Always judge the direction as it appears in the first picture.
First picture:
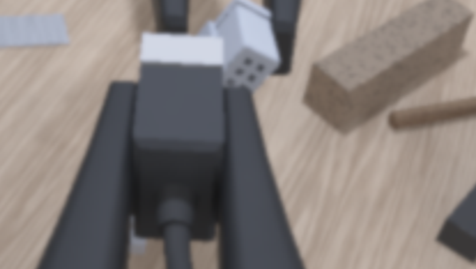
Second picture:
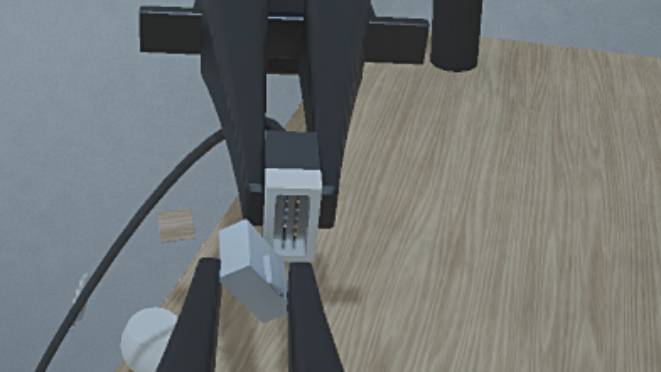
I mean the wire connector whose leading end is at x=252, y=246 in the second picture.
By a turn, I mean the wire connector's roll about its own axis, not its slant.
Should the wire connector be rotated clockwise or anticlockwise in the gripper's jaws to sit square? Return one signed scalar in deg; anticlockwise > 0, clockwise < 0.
+32
